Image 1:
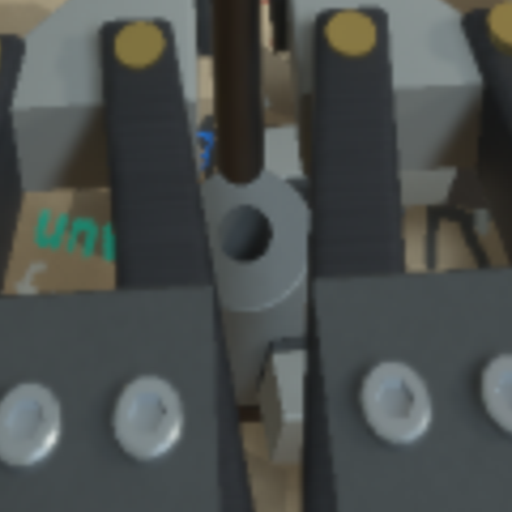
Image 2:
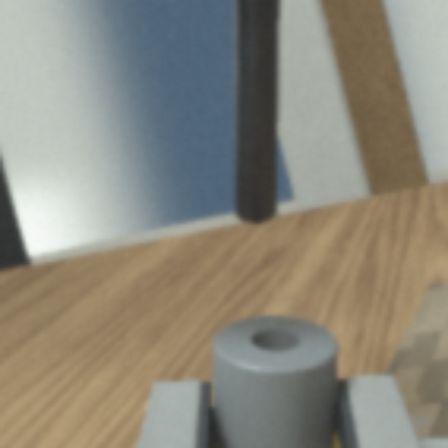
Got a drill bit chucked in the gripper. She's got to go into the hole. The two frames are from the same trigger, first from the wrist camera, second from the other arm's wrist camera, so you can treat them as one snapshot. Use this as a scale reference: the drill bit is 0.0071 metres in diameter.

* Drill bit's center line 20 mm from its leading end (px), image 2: (256, 99)
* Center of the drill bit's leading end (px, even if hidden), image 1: (240, 163)
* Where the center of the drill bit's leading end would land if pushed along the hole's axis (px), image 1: (247, 259)
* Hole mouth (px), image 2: (275, 340)
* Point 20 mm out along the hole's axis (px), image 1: (239, 144)
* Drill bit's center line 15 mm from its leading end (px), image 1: (238, 90)
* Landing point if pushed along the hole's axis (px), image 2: (253, 338)
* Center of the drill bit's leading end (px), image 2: (255, 218)
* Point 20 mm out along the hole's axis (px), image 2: (277, 226)
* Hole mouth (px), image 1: (245, 233)
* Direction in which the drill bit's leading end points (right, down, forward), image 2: [-0.01, 0.98, 0.18]
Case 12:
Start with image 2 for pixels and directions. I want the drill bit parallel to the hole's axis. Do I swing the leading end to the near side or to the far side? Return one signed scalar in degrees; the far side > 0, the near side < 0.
-1
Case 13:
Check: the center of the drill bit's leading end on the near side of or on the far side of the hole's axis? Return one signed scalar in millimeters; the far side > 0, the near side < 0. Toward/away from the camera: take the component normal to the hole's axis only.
0.3
